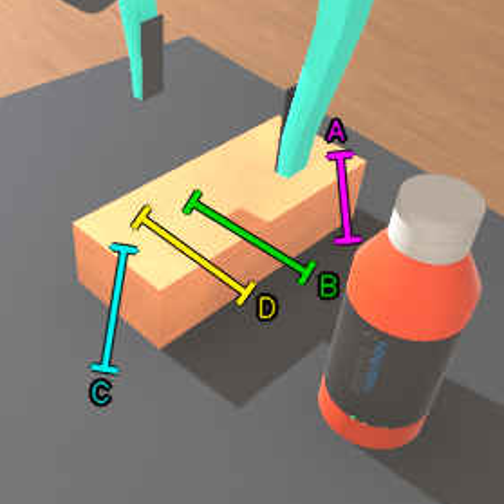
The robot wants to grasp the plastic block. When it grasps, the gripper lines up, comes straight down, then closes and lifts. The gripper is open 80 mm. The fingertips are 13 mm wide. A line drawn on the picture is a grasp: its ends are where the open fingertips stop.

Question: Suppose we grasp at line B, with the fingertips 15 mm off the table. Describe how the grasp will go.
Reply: A finger hits the plastic block on the way in.
